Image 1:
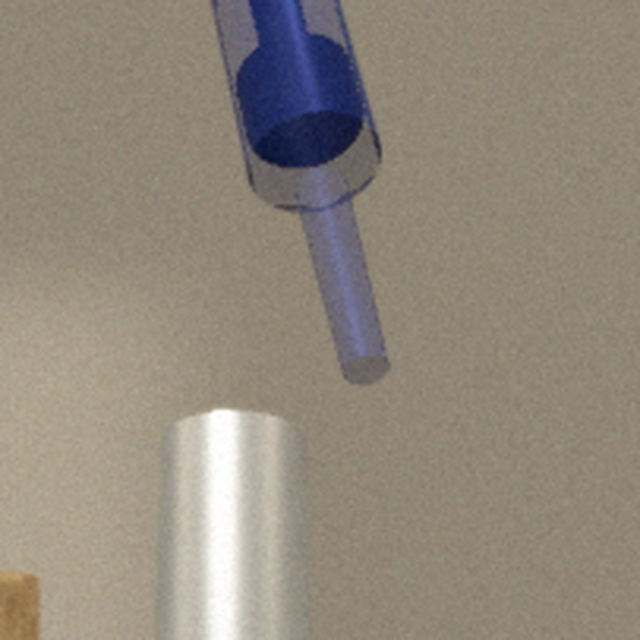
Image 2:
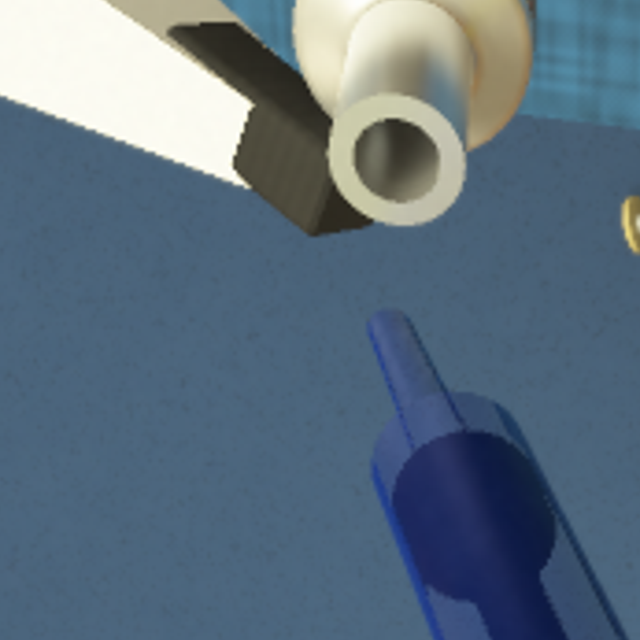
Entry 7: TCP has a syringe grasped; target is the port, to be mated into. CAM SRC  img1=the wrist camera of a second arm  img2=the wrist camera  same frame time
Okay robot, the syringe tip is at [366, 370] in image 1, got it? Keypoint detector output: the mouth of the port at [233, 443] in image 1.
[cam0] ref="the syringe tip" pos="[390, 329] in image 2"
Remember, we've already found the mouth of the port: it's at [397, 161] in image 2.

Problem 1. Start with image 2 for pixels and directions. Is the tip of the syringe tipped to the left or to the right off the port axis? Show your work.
Tip at [390, 329]
30 mm back along its center line: [470, 509]
If it were straight, that would be at [363, 530]
The difference has a component of 103.3 px to the right
At about 14.26 px/mm, that's 103.3 / 14.26 = 7.2 mm
Its tail end leans asin(7.2 / 30) = 14° that way, so its tip points to the left
=> Left

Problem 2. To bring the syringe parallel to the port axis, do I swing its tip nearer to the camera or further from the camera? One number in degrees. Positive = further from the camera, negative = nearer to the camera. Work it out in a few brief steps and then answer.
Tip at [390, 329]
30 mm back along its center line: [470, 509]
If it were straight, that would be at [363, 530]
The difference has a component of 32.6 px nearer to the camera
At about 11.78 px/mm, that's 32.6 / 11.78 = 2.8 mm
Its tail end leans asin(2.8 / 30) = 5° that way, so its tip points further from the camera
=> -5

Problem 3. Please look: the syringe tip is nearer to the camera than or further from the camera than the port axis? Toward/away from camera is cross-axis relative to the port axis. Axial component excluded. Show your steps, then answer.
Image 2: tip at [390, 329], port at [397, 161]
Image 1: tip at [366, 370], port at [233, 443]
Let g be the gap along the axis, d the offset away from image 2's camera, and s the offset to the right in image 2
s ≈ 1.3 mm
In image 2 it looks 13.0 mm out along the axis: 0.41 g + 0.91 d - 0.01 s = 13.0
In image 1 it looks 5.6 mm out along the axis: 0.91 g - 0.09 d - 0.41 s = 5.6
Solving: g = 7.8 mm, d = 10.8 mm
=> Further
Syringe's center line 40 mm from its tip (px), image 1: [283, 37]
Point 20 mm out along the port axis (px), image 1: [233, 211]
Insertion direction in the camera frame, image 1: [0.00, 0.91, -0.42]
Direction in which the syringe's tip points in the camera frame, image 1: [0.14, 0.78, -0.60]
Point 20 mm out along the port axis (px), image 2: [380, 274]
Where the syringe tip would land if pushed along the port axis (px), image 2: [396, 284]
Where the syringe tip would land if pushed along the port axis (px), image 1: [369, 463]

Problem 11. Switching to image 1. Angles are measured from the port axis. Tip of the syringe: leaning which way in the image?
Right

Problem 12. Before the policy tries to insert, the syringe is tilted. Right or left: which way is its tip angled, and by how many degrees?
Right, 9 degrees
